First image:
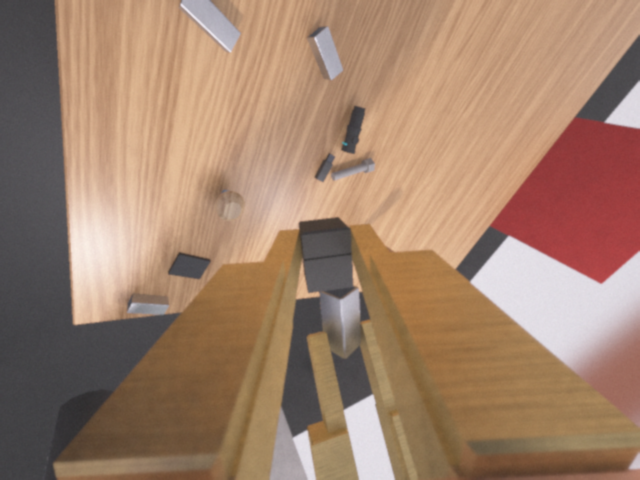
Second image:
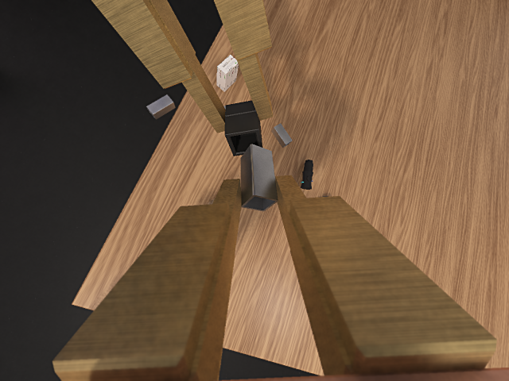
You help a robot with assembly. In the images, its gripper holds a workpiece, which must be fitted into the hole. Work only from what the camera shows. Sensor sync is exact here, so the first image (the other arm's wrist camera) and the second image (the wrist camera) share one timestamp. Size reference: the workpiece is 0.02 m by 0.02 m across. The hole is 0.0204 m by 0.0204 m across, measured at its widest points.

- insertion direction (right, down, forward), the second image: [-0.05, -0.88, 0.48]
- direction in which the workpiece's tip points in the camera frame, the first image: [-0.09, -0.95, -0.29]
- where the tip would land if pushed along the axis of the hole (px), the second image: (255, 145)
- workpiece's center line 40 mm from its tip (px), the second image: (258, 197)
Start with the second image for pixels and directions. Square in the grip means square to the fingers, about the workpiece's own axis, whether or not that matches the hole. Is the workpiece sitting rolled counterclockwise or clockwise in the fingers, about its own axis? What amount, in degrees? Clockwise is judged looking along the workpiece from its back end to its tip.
clockwise, 32°
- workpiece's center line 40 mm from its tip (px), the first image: (342, 338)
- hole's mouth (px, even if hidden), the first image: (326, 279)
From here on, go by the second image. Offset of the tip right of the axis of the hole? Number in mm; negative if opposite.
9
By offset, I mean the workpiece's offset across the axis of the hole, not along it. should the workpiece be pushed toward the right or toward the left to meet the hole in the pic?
toward the left
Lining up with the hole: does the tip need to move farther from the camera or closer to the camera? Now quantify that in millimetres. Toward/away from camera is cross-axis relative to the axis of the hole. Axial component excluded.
closer, 2 mm
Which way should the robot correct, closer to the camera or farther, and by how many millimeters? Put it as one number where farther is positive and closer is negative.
-2 mm
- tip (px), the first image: (338, 289)
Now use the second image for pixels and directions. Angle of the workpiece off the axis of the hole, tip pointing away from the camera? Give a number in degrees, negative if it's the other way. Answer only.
2
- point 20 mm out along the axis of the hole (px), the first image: (328, 305)
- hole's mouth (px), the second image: (245, 144)
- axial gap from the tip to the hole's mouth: 11 mm
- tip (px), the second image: (255, 155)
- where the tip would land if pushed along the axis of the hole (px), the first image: (337, 275)
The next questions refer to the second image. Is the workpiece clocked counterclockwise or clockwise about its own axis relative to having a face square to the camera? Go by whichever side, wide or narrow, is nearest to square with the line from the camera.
clockwise
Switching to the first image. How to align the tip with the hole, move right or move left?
left
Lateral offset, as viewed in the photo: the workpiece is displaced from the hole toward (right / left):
Right
